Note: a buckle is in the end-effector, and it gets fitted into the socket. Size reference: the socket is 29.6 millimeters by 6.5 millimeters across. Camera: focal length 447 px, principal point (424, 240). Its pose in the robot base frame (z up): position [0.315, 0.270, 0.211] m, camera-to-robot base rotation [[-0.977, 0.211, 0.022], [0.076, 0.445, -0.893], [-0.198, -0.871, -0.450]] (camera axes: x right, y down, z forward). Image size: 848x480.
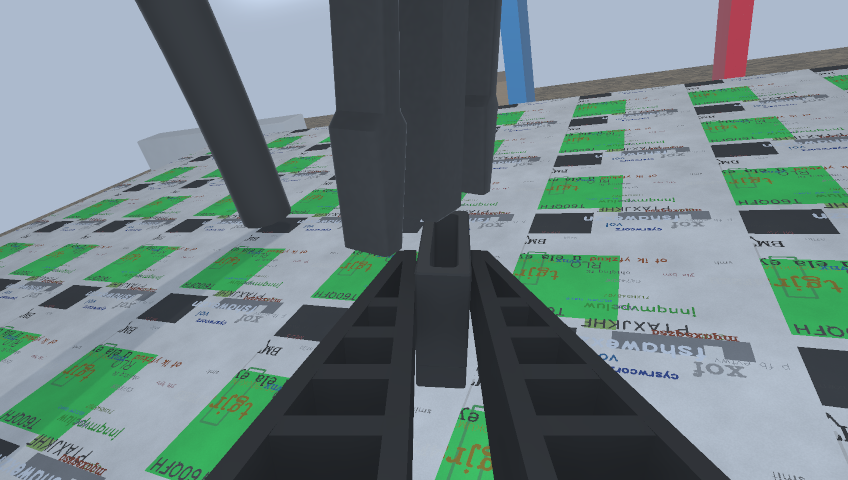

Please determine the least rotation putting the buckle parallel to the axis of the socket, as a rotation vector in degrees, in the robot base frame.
[-4, 1, -1]

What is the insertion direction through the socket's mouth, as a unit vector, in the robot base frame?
[0.20, 0.00, -0.98]

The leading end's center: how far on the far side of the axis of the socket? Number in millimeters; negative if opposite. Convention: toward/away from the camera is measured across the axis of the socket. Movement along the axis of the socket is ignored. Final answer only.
-52.9

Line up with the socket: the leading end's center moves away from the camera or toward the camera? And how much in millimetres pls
away, 52.9 mm

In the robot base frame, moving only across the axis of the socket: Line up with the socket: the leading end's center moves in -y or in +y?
-y

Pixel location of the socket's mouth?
(445, 237)

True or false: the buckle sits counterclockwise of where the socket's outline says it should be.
False.

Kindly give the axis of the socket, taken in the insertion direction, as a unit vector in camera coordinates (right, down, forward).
[0.00, 0.90, 0.45]

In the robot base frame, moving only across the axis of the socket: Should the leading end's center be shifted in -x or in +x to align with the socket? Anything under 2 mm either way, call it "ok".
-x

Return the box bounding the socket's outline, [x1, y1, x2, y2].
[428, 213, 458, 267]

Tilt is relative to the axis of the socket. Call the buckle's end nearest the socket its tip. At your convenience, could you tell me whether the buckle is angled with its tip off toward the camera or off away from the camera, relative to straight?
Toward

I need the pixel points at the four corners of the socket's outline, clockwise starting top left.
(435, 213), (458, 214), (458, 267), (428, 266)

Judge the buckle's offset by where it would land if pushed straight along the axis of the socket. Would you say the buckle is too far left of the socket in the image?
Yes

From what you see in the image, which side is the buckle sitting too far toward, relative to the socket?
The left

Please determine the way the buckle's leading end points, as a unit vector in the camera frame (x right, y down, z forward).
[-0.01, 0.93, 0.37]

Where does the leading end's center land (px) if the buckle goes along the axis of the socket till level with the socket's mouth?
(429, 401)

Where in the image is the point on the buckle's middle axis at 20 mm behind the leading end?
(432, 16)
